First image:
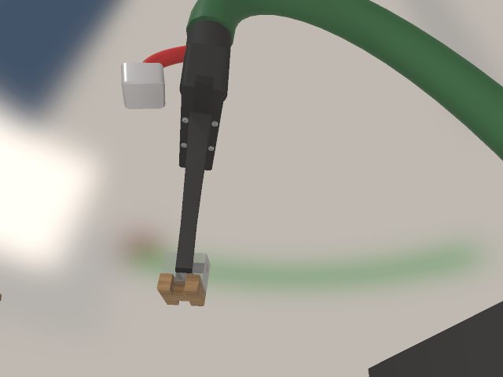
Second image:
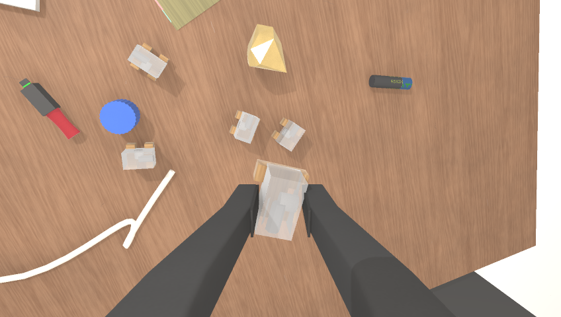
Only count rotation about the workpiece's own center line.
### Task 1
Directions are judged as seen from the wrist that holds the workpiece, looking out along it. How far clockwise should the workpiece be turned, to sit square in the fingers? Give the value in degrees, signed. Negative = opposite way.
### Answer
-15

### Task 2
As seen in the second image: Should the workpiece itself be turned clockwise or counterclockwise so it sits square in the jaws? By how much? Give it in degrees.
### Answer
counterclockwise, 15°

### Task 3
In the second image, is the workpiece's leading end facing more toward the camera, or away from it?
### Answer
away

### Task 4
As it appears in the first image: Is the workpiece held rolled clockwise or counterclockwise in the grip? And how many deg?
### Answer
counterclockwise, 15°
